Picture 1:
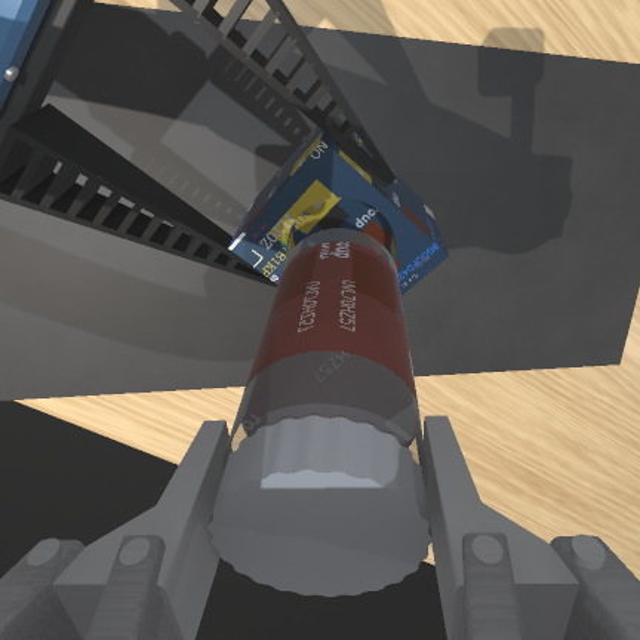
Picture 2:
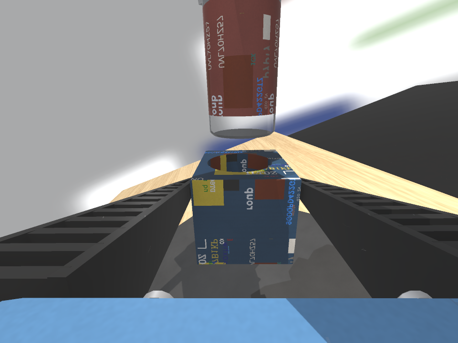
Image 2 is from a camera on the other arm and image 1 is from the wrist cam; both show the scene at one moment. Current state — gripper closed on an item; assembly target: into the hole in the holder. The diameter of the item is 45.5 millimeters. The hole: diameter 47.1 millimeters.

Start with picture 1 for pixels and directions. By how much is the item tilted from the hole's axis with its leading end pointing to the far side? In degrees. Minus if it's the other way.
1
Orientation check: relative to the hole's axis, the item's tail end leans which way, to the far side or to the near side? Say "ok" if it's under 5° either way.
ok
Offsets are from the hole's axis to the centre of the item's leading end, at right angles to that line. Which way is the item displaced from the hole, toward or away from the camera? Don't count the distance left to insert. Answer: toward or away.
away
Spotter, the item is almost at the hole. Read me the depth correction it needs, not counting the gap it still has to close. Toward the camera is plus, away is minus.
+3 mm
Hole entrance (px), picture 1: [341, 249]
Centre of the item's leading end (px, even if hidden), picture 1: [340, 279]
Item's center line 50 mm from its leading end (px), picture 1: [334, 362]
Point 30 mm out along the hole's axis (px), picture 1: [339, 285]
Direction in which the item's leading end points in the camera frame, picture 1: [0.03, -0.51, 0.86]
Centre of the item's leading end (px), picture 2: [242, 133]
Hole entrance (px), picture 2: [239, 161]
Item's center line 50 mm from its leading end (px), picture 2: [241, 53]
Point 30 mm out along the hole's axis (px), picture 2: [239, 119]
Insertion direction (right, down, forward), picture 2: [0.02, 0.94, 0.33]
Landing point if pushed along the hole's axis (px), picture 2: [242, 160]
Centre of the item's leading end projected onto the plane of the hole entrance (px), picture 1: [341, 254]
